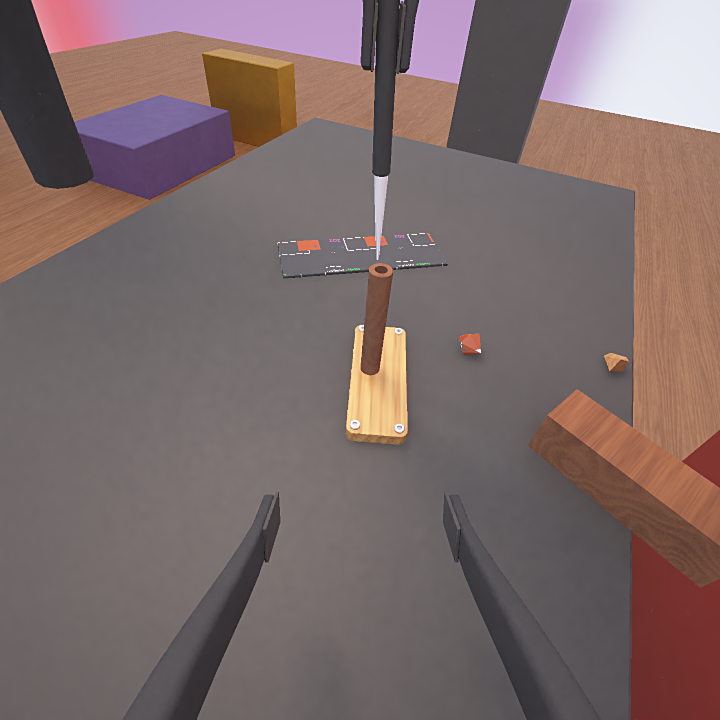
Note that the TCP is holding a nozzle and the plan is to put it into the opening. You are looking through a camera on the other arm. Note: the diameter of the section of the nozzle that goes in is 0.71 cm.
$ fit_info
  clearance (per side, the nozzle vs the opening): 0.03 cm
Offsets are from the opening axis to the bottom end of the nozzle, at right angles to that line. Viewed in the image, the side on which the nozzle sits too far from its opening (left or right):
Left
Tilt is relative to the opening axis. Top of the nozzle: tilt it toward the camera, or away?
Toward
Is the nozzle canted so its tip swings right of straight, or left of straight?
Right
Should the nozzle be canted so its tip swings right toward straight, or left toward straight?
Left
